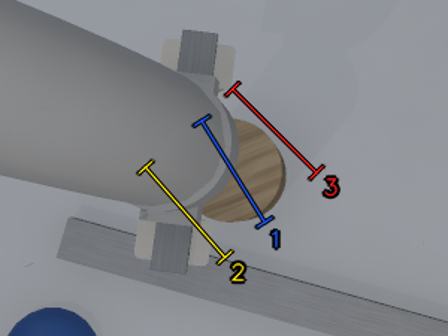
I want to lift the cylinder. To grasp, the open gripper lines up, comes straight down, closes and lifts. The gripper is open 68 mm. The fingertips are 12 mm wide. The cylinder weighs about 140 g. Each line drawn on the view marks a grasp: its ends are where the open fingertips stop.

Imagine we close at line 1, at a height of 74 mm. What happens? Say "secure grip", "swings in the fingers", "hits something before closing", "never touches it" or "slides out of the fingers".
secure grip
